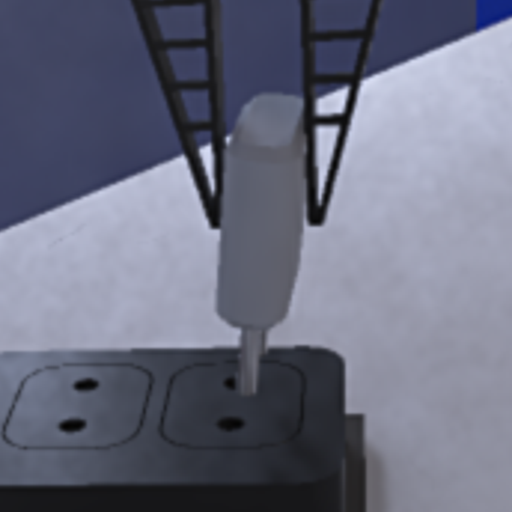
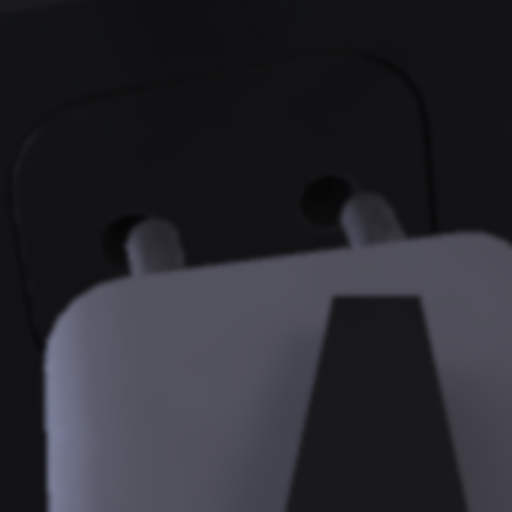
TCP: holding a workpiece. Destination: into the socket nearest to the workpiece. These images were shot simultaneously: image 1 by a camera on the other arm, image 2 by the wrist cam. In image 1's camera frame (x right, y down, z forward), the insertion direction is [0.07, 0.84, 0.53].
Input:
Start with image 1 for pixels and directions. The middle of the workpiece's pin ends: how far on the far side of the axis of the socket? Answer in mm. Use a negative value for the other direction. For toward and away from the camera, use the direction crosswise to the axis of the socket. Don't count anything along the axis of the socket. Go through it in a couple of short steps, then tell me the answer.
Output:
Image 1: tip at (251, 372), socket at (233, 402)
Image 2: tip at (260, 226), socket at (231, 222)
Let g be the gap along the axis, d the offset away from image 1's camera, and s the offset to the right in image 1
s ≈ 4.4 mm
In image 1 it looks 6.5 mm out along the axis: 0.87 g + 0.49 d = 6.5
In image 2 it looks 2.4 mm across the axis (right is positive): -1.0 d + 0.03 s = 2.4
Solving: g = 8.7 mm, d = -2.3 mm
=> -2.3
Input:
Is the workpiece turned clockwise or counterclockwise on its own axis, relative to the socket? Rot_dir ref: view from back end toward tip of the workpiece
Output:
Clockwise
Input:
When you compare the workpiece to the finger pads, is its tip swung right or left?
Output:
Left
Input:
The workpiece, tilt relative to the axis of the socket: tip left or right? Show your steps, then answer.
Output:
Tip at (251, 372)
50 mm back along its center line: (269, 156)
If it were straight, that would be at (240, 156)
The difference has a component of 28.6 px right
At about 4.91 px/mm, that's 28.6 / 4.91 = 5.8 mm
Its back end leans asin(5.8 / 50) = 7° that way, so its tip points left
=> Left
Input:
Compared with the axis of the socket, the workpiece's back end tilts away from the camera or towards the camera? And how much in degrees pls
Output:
1° towards
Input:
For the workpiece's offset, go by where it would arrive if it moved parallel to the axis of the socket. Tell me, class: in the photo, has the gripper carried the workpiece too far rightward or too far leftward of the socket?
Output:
It has carried it too far rightward.
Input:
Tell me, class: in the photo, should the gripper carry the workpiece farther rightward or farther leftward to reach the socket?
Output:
It should carry it farther leftward.
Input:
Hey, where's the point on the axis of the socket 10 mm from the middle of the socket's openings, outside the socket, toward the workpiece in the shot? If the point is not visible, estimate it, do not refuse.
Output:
(231, 363)
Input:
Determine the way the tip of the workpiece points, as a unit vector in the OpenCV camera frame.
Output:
[-0.04, 0.84, 0.54]
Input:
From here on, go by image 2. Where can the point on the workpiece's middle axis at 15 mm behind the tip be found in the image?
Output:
(287, 308)
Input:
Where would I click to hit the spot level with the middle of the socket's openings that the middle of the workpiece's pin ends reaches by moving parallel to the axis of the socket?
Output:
(245, 176)
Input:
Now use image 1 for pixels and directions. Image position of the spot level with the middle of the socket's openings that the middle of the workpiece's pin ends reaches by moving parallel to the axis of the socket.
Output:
(253, 406)
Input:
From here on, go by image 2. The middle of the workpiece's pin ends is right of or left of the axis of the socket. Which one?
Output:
Right
